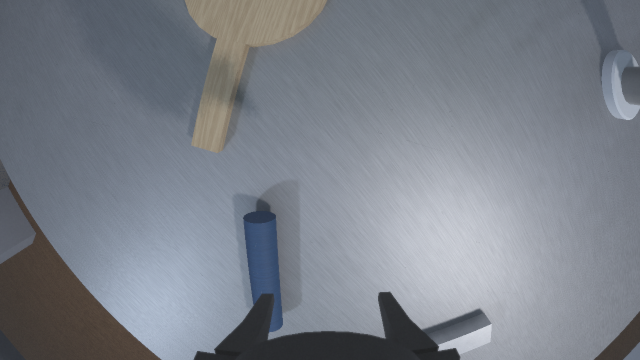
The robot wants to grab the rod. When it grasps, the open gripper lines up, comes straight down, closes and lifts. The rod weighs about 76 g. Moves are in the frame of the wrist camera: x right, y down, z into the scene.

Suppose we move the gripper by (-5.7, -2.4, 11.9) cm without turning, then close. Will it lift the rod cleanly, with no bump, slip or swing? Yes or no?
Yes
